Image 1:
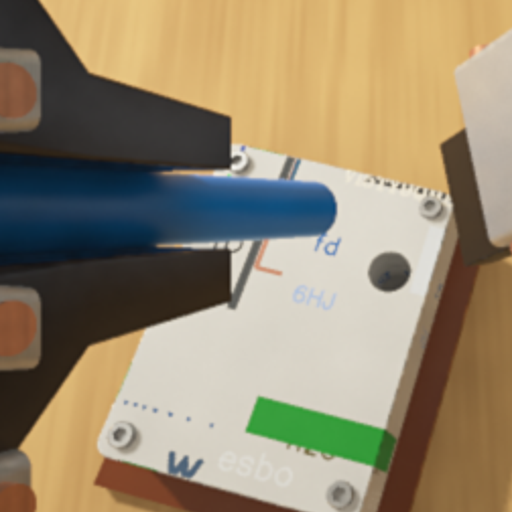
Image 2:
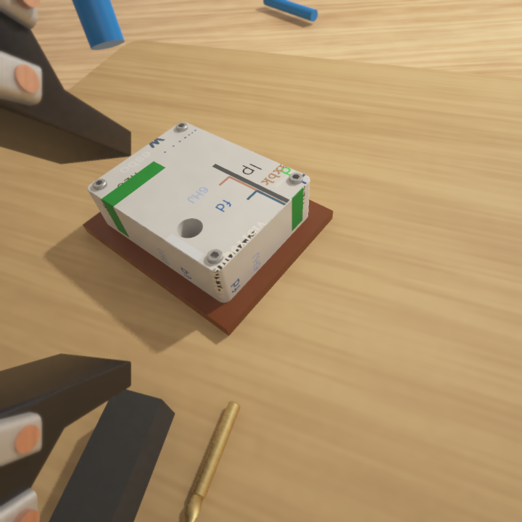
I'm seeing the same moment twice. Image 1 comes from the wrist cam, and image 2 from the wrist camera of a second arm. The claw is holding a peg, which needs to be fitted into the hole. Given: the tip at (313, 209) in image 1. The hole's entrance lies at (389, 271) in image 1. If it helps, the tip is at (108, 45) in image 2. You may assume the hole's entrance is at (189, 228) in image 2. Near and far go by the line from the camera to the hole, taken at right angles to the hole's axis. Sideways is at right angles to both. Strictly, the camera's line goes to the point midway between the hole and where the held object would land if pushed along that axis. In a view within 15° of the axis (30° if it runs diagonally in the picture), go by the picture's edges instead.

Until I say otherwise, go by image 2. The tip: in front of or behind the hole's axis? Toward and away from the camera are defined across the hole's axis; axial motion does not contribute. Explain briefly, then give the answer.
Image 2: tip at (108, 45), hole at (189, 228)
Image 1: tip at (313, 209), hole at (389, 271)
Let g be the gap along the axis, d the offset away from image 2's camera, and s the offset to the right in image 2
s ≈ -5.3 mm
In image 2 it looks 54.4 mm out along the axis: 0.7 g + 0.72 d + 0.02 s = 54.4
In image 1 it looks -7.5 mm across the axis (right is positive): -0.94 d - 0.34 s = -7.5
Solving: g = 67.7 mm, d = 9.9 mm
=> behind
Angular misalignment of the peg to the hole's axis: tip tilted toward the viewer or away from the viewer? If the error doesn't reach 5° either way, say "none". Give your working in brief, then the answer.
If it were straight, the peg would be seen about 70° from end-on
It's seen about 99° from end-on
Its top leans 99 - 70 = 29° away from the viewer, so its tip points toward the viewer
=> toward
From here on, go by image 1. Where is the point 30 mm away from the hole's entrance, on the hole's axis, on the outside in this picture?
(371, 229)
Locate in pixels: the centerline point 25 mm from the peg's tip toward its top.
(210, 209)
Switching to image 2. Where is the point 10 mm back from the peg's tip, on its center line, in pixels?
(92, 3)
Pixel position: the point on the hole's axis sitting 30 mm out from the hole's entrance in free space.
(170, 169)
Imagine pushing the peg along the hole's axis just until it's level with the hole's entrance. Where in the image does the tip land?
(172, 216)
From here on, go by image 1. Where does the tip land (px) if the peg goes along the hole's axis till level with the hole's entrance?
(374, 312)
